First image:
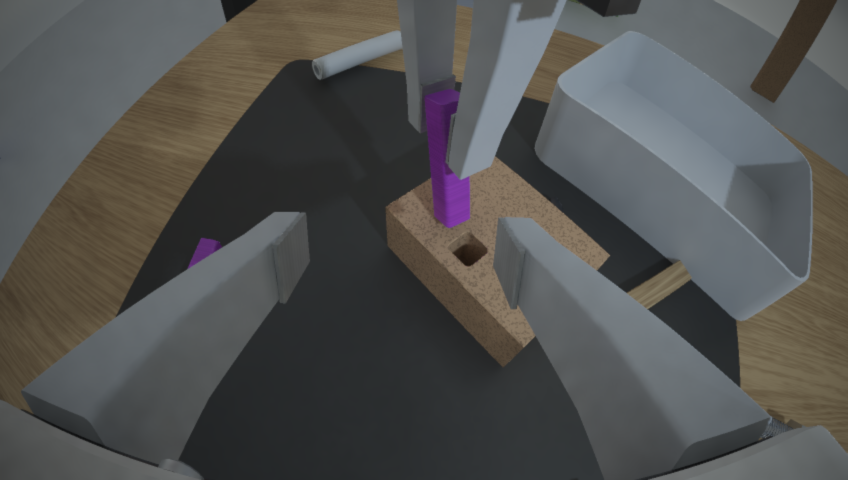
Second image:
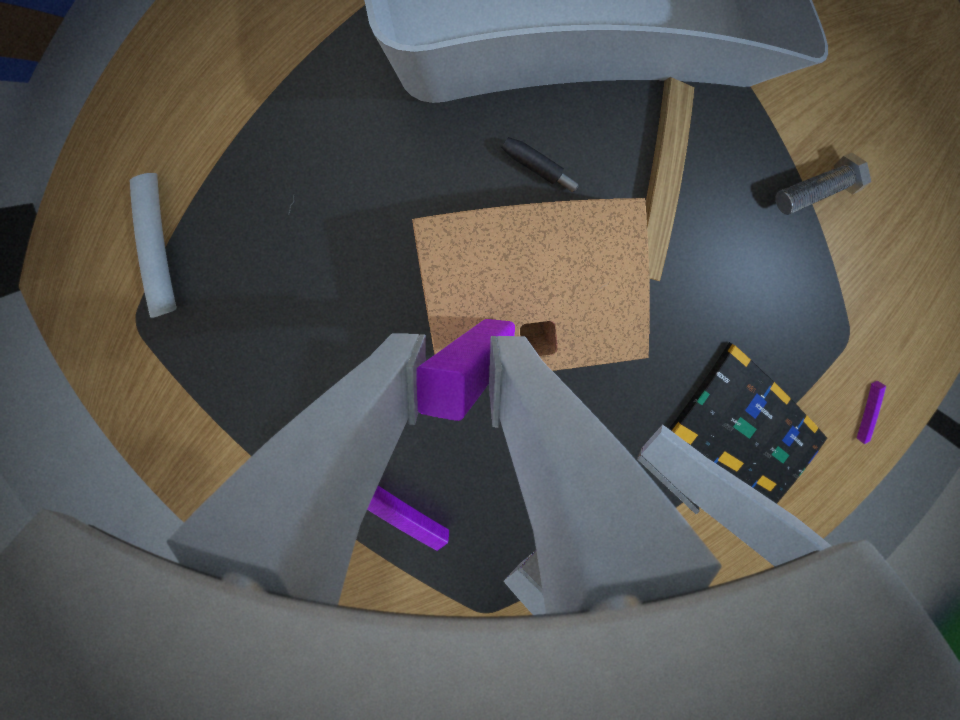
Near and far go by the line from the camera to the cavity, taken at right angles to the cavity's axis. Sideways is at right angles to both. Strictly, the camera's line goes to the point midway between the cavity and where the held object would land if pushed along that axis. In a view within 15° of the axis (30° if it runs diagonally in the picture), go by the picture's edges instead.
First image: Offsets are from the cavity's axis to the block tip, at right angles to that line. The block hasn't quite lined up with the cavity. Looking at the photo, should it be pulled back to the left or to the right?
It should be pulled back to the right.

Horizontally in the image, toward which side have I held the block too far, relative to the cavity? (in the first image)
The left.

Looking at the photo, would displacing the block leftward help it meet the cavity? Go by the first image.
No

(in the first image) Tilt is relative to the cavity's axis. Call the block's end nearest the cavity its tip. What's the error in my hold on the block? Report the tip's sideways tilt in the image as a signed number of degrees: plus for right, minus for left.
11°

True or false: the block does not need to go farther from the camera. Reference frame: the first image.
True

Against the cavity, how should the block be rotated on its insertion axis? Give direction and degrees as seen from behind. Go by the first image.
Anticlockwise 9°

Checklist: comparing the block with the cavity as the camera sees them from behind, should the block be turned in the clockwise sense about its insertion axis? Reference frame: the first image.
No

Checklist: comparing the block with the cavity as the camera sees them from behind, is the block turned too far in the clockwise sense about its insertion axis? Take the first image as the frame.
Yes

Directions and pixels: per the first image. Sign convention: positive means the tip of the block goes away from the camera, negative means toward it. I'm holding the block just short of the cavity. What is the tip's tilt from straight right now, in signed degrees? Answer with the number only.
-14
